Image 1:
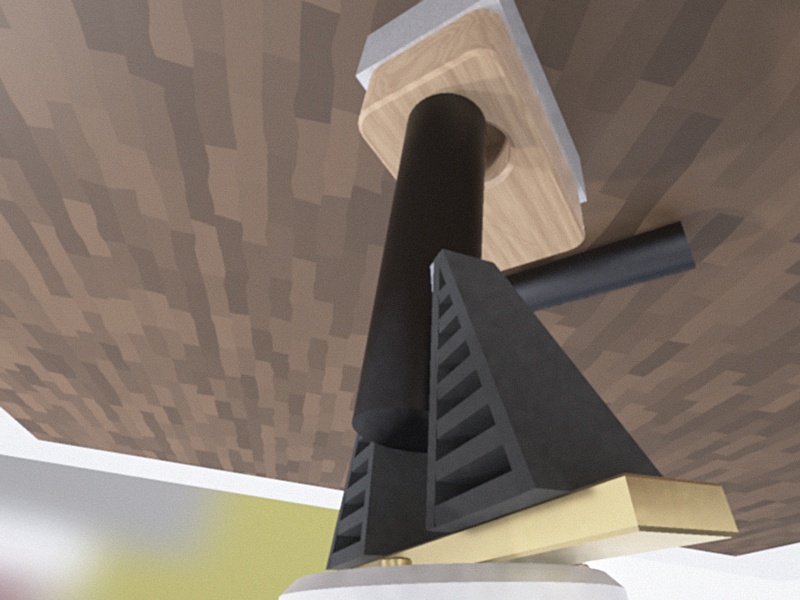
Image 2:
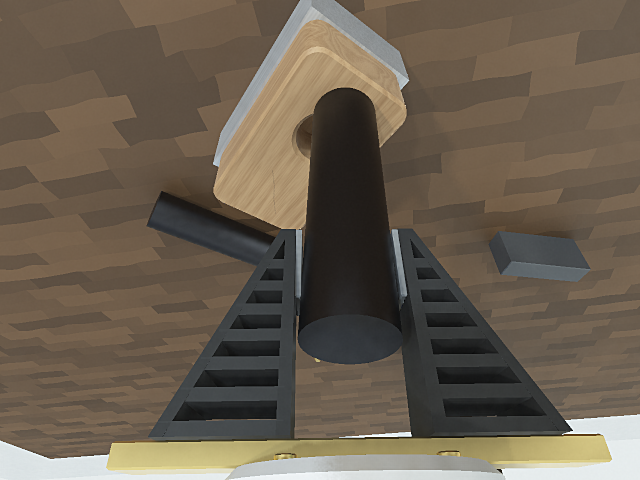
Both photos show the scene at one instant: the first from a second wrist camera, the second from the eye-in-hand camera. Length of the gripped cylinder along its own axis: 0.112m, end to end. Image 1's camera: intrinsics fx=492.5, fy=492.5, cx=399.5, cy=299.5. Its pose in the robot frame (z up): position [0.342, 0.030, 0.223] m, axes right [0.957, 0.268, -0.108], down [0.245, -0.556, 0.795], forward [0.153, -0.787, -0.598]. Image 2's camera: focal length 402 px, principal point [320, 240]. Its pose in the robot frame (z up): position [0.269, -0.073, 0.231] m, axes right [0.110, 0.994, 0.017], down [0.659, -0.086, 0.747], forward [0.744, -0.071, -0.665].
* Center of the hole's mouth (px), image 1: [472, 158]
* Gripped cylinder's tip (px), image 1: [446, 129]
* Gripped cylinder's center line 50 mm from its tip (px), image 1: [434, 232]
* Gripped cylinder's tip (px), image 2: [344, 116]
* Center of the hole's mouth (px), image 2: [325, 141]
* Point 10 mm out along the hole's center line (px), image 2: [326, 154]
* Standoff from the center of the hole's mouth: 2.3 mm
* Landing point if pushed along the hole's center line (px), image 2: [343, 114]
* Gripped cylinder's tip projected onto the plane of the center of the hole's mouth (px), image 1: [446, 125]
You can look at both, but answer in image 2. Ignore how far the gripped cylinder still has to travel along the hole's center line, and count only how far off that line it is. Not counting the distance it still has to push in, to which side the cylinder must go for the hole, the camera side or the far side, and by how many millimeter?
To the far side, 14.1 mm.
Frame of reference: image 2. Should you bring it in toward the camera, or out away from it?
Out away from it
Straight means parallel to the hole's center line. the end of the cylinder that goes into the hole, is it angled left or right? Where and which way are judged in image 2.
right
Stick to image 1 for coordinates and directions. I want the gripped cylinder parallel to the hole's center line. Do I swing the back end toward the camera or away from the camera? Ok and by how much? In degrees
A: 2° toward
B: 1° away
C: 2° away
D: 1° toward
A
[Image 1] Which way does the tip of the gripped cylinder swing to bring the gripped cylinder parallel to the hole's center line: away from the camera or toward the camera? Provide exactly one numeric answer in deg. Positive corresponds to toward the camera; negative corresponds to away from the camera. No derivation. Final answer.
-2
